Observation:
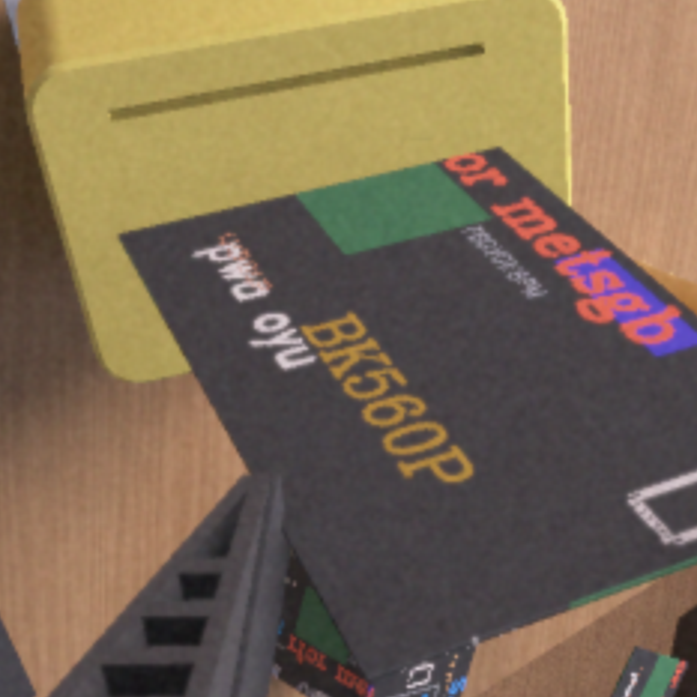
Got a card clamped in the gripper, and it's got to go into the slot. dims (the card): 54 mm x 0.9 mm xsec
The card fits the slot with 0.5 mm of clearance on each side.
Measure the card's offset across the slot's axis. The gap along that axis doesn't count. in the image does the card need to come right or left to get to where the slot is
right
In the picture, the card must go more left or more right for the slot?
More right
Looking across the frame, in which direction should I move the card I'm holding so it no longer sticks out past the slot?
To the right.
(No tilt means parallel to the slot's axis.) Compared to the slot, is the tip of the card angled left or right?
Left.
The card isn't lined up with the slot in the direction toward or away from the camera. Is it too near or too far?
Too far
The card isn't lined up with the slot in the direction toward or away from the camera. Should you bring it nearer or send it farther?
Nearer
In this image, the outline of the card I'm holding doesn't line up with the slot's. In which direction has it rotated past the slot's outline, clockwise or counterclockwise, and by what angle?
Clockwise, 3°.
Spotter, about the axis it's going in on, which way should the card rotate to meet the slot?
Counterclockwise
